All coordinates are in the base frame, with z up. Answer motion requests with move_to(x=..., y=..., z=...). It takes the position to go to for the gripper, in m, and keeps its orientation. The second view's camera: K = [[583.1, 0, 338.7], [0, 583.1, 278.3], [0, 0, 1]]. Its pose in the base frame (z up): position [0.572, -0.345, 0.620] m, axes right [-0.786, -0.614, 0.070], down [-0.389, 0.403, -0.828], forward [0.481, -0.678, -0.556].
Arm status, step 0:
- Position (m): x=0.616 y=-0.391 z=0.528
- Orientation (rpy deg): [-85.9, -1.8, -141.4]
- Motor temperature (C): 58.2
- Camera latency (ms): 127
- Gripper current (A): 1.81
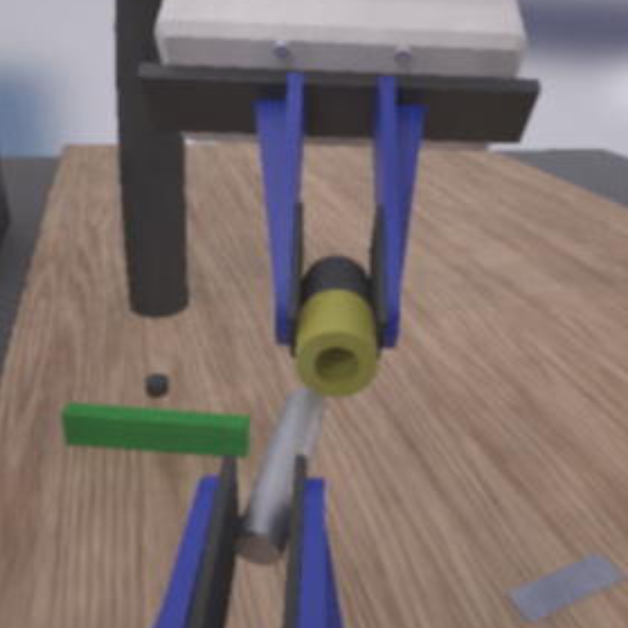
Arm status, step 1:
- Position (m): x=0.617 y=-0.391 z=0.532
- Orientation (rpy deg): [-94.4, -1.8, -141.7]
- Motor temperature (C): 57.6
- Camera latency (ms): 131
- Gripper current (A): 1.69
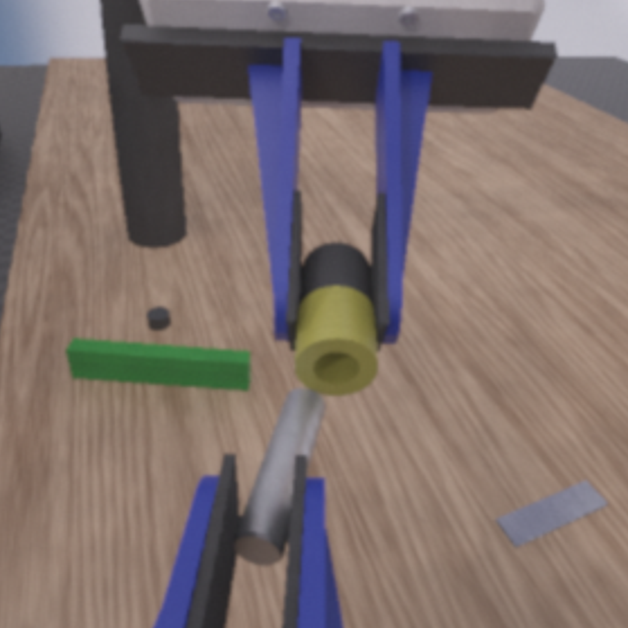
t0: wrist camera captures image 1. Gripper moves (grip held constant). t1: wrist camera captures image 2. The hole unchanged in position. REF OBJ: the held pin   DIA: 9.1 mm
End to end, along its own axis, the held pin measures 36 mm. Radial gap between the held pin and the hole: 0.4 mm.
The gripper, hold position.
move_to(x=0.617, y=-0.391, z=0.532)
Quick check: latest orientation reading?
[-94.4, -1.8, -141.7]
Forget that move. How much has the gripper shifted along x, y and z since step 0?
x=0.001 y=0.000 z=0.004
